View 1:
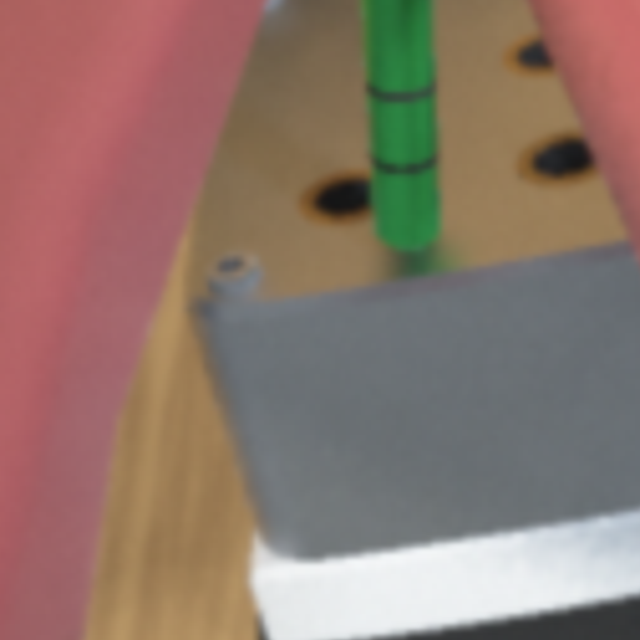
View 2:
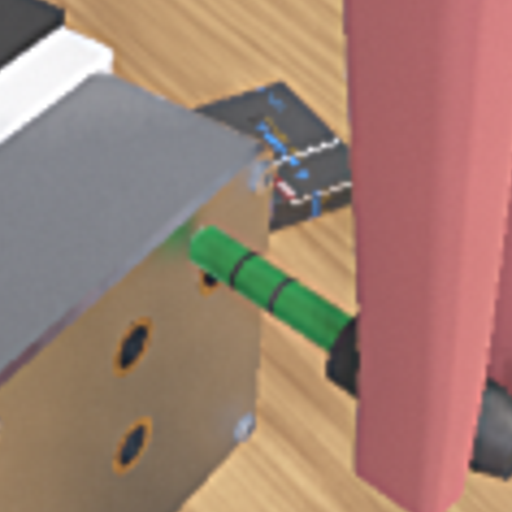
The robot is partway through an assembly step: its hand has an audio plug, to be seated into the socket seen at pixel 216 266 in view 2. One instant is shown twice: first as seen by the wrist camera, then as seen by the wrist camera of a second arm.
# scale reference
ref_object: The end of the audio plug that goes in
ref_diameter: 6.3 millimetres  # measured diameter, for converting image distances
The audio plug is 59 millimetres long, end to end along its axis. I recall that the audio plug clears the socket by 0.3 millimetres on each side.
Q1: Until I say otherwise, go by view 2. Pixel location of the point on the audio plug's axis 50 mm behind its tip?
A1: x=468, y=419

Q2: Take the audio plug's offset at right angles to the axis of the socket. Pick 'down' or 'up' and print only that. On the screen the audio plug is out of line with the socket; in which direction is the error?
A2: up

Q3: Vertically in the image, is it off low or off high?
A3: High

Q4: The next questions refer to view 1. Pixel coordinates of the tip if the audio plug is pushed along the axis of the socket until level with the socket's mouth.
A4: x=409, y=242

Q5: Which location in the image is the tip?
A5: x=408, y=238

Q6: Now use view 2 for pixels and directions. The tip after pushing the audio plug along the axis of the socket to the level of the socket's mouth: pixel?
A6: x=196, y=240

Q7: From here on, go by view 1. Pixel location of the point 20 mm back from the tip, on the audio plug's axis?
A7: x=399, y=50

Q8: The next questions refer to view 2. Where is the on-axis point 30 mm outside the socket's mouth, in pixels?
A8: x=384, y=349

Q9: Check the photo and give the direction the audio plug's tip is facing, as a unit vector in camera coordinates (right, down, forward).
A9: [-0.73, -0.48, 0.48]

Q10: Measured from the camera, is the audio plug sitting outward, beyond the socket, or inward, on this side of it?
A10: Inward

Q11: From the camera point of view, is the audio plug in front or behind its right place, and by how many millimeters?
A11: In front, 11 mm

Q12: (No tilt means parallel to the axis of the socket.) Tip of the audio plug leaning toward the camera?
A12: No

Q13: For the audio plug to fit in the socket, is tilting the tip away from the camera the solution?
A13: No

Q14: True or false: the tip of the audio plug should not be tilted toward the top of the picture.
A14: True

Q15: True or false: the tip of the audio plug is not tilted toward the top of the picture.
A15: False

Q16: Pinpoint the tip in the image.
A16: x=199, y=241

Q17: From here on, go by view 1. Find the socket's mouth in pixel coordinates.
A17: x=348, y=197

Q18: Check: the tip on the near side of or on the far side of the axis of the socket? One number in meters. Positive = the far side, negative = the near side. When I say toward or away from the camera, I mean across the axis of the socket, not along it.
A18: -0.010
